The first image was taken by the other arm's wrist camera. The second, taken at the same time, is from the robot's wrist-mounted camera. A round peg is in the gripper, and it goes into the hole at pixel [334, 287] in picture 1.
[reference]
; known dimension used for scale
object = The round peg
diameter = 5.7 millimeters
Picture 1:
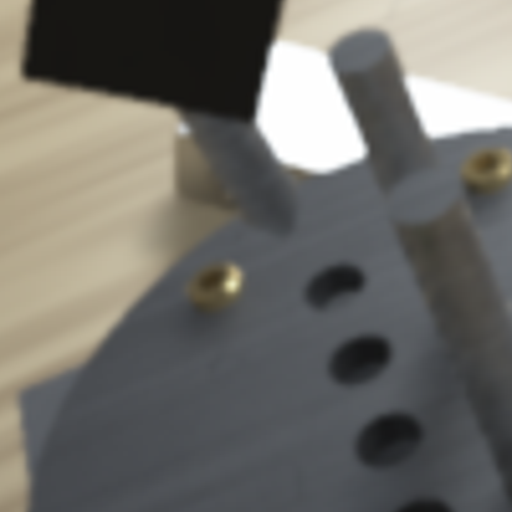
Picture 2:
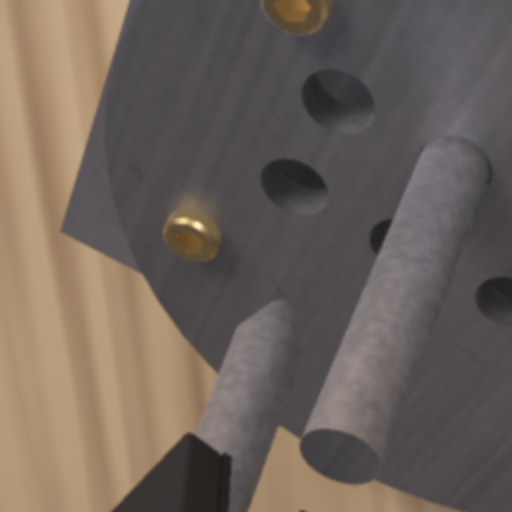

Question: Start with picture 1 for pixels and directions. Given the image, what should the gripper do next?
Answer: Tilt the round peg's back end 5 deg to the right and 4 deg further from the camera, pivoting on its tip. Move the round peg 1.8 mm to the right and 3.3 mm further from the camera. Then push it straight in.
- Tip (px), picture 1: [285, 228]
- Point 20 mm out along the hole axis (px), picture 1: [260, 123]
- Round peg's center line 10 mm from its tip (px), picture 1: [239, 152]
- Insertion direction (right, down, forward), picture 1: [0.35, 0.83, 0.44]
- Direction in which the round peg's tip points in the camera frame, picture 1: [0.41, 0.76, 0.50]
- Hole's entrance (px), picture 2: [294, 187]
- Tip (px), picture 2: [282, 309]
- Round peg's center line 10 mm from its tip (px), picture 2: [245, 409]
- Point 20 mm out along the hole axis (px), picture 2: [210, 359]
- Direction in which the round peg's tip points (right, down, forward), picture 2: [0.27, -0.84, 0.46]
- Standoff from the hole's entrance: 11.0 mm
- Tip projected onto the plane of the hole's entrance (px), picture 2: [324, 218]
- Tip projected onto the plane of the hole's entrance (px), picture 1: [327, 317]
